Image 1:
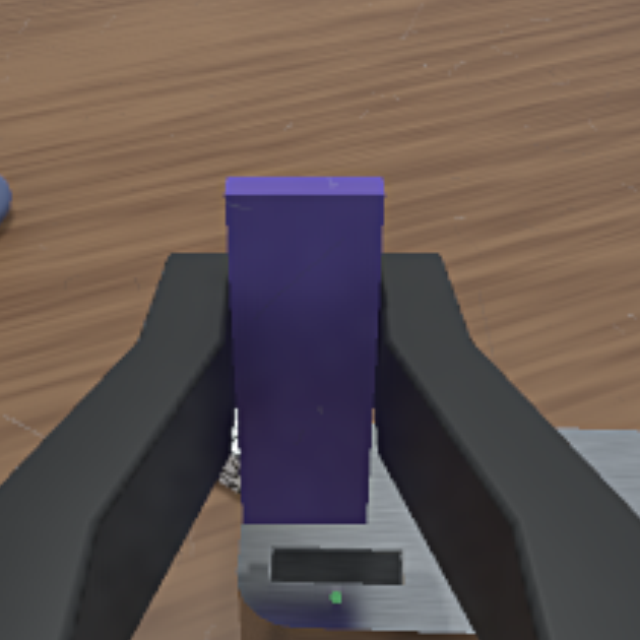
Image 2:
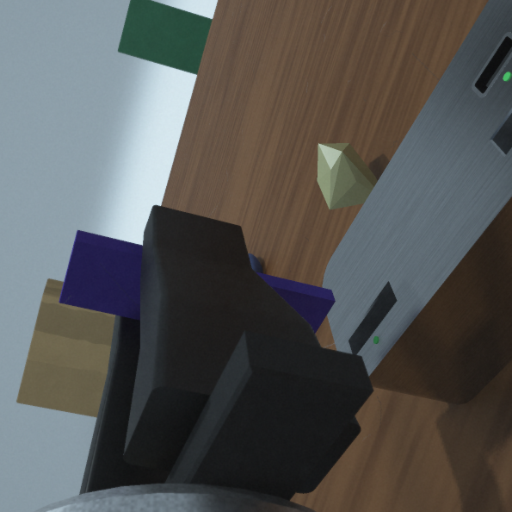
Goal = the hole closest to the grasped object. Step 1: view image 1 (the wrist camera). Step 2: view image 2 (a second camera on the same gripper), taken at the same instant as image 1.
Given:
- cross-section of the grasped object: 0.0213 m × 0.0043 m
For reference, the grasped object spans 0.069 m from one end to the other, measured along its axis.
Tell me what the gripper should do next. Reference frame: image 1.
Move the grasped object 5.7 mm to the right and 0.9 mm toward the viewer. Then push it straight in.
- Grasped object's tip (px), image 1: (304, 514)
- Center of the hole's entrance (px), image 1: (336, 565)
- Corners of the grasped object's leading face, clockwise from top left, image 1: (243, 504), (365, 504), (366, 525), (242, 525)
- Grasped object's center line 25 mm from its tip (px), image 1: (304, 413)
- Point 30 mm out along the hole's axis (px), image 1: (339, 451)
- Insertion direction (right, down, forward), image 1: [0.00, 0.83, 0.55]
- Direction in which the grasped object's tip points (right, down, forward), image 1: [0.00, 0.83, 0.55]
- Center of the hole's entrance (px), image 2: (370, 321)
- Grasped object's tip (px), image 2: (316, 323)
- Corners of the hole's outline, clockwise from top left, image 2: (388, 282), (396, 300), (352, 358), (347, 340)
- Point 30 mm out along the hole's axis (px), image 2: (266, 297)
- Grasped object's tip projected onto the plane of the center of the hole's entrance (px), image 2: (359, 332)
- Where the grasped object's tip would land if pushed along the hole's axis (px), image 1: (304, 560)

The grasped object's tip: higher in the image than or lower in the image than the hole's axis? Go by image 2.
Lower

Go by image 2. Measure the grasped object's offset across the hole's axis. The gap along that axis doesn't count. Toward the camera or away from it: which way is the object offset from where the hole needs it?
Away

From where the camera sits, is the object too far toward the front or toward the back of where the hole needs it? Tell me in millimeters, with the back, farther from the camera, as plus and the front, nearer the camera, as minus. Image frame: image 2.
+4.6 mm
